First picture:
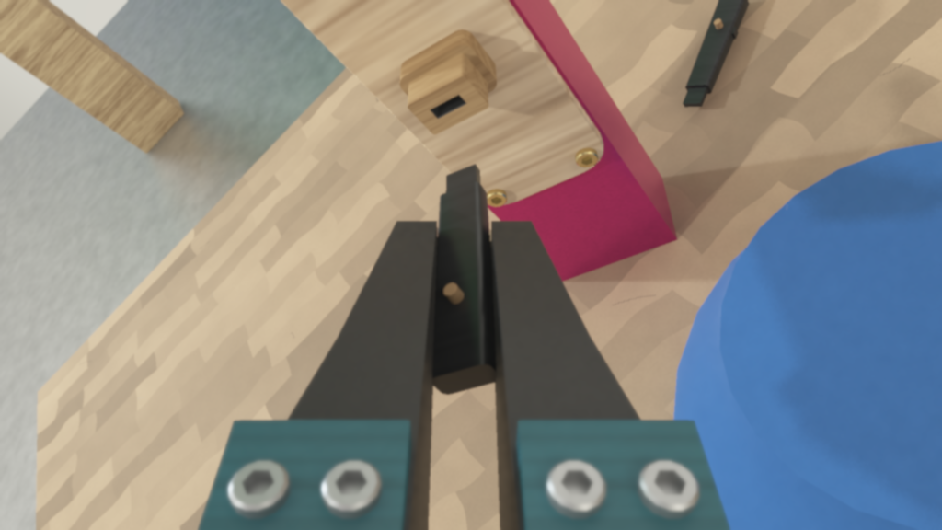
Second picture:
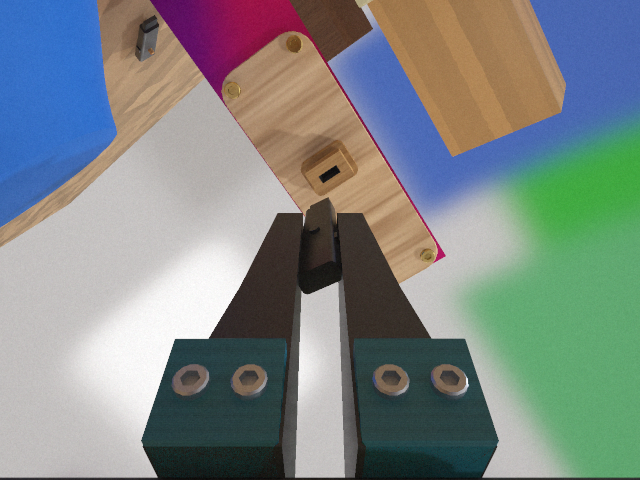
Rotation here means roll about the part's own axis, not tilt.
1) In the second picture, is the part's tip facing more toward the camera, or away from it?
away
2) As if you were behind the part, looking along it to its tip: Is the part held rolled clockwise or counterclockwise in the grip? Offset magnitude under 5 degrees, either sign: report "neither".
counterclockwise
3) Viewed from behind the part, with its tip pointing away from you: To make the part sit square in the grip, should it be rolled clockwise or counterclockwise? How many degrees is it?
clockwise, 27.3 degrees
